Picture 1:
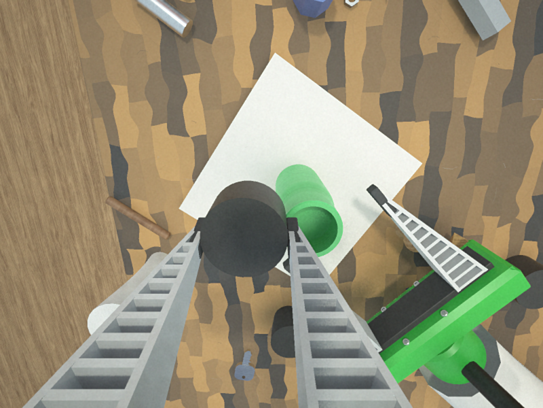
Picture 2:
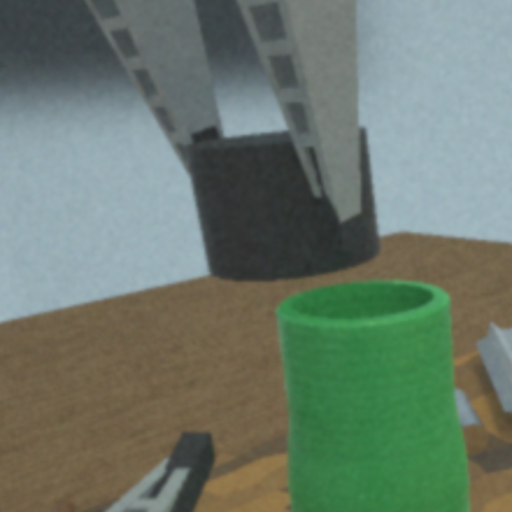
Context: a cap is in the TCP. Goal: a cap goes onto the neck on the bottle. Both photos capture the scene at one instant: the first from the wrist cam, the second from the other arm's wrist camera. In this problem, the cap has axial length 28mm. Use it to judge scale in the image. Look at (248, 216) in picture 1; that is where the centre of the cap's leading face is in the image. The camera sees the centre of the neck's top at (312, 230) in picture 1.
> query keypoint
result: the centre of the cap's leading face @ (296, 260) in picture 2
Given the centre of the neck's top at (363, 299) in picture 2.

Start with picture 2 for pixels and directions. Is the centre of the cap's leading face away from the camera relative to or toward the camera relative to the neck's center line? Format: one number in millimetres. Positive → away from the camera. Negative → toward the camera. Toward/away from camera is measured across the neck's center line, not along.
+33.3
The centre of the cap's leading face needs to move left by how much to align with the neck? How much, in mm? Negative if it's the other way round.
-13.4
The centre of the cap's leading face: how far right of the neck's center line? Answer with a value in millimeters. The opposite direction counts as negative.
-13.4
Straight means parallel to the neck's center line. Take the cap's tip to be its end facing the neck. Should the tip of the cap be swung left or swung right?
It should be swung left.
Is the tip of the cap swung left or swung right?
It's swung right.
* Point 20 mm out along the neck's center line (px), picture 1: (317, 246)
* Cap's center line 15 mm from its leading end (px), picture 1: (246, 227)
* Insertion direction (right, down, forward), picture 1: [0.00, -0.30, 0.95]
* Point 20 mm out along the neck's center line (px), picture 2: (354, 196)
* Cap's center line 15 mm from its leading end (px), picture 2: (285, 194)
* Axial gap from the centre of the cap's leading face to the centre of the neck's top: 2.5 mm
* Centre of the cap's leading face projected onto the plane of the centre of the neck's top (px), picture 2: (297, 270)
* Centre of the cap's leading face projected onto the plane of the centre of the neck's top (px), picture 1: (249, 214)
